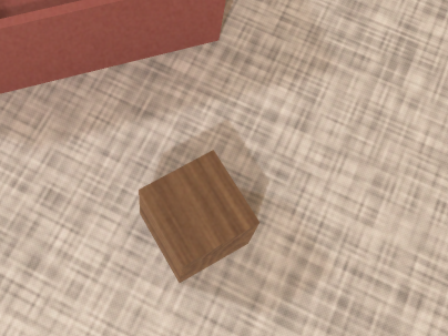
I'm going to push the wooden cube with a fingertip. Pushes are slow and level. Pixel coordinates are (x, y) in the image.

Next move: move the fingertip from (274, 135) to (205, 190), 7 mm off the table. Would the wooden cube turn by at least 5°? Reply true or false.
true
